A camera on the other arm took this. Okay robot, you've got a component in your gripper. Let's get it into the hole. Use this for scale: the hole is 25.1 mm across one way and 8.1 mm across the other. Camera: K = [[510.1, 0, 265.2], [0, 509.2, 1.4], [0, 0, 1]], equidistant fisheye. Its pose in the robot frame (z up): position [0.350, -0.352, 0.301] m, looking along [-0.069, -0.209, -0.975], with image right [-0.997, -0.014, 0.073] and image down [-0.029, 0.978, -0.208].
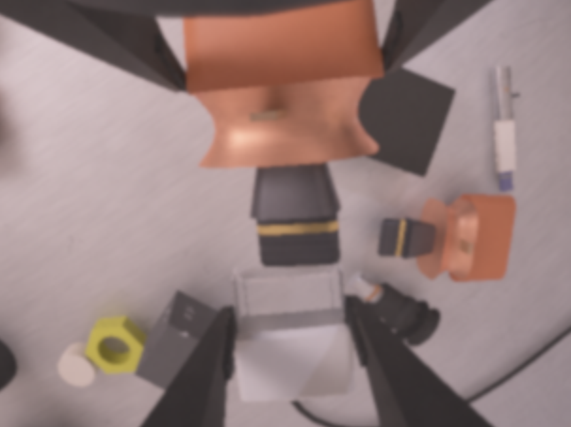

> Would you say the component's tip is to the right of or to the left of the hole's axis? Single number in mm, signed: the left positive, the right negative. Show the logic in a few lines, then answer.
Tip at [300, 263], hole at [286, 270]
Gap along the axis ≈ 2.9 mm
Pushed straight in, it lands at [301, 272]
Its miss has a component of 14.6 px to the right
Scale that way ≈ 3.53 px/mm
Offset = 14.6 / 3.53 = 4.1 mm
Answer: -4.1
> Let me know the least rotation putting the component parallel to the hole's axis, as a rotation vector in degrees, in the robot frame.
[0, 0, 0]
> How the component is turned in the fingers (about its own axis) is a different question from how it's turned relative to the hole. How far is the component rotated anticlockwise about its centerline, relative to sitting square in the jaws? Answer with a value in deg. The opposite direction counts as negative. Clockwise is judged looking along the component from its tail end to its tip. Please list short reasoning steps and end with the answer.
Across its tip, its midline runs from [263, 264] to [338, 261]
Square in the fingers, that would run from [262, 266] to [338, 259]
So it's rolled about 10° clockwise
Answer: -10
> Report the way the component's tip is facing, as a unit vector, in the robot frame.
[-0.10, 0.99, 0.00]
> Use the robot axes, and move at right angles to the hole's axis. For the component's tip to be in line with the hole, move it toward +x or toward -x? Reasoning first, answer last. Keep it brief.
Move to the right ≈ -4.1 mm, along [-0.99, -0.10, 0.10]
Move away from the viewer ≈ 3.0 mm, along [-0.10, -0.01, -1.00]
x: -4.1 × -0.99 + 3.0 × -0.1 = 3.8 mm
Answer: +x
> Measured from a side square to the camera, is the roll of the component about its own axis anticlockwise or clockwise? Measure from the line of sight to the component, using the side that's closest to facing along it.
clockwise
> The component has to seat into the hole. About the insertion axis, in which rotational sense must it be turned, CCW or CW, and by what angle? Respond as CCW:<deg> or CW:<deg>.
CCW:12
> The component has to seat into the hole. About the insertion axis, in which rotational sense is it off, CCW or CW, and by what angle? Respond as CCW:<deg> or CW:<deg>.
CW:12
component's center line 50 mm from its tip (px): [284, 90]
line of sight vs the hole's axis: 71 degrees
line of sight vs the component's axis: 72 degrees
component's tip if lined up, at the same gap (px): [285, 261]
